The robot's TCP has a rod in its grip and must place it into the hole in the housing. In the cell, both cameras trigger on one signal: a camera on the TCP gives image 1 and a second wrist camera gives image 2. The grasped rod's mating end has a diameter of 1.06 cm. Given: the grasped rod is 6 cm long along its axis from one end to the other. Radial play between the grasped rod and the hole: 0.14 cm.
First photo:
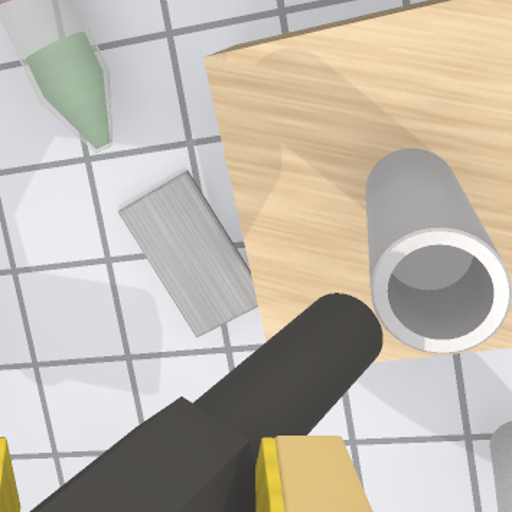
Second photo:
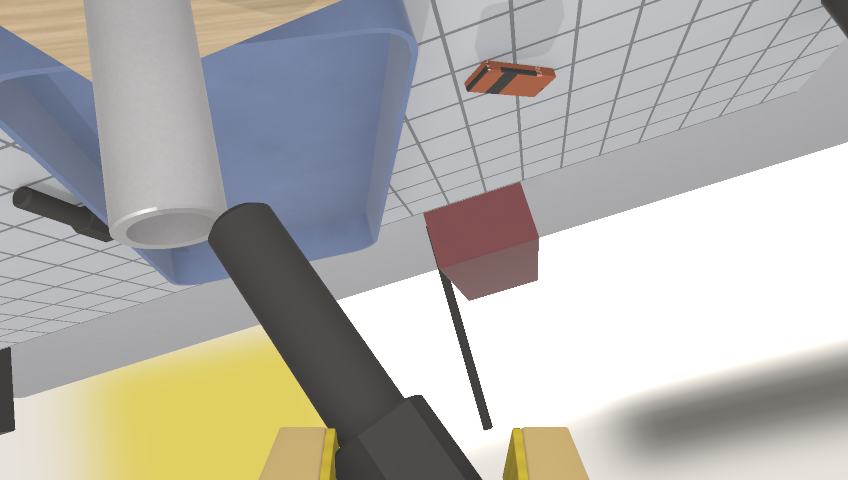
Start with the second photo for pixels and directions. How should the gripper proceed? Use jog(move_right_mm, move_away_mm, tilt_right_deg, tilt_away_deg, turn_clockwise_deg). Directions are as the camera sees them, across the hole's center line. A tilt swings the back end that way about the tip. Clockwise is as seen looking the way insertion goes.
jog(-9.6, 8.2, -19, 10, 0)
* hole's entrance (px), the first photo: (439, 292)
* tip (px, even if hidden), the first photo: (347, 327)
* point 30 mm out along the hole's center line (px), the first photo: (469, 397)
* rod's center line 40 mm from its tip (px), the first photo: (186, 482)
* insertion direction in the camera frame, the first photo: [0.26, -0.20, 0.95]
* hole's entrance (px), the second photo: (172, 229)
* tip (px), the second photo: (236, 220)
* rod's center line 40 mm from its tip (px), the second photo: (386, 442)
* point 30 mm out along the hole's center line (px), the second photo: (199, 416)
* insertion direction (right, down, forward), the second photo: [-0.26, -0.93, 0.28]
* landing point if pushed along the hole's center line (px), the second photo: (233, 201)
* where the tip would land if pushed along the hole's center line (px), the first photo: (348, 318)
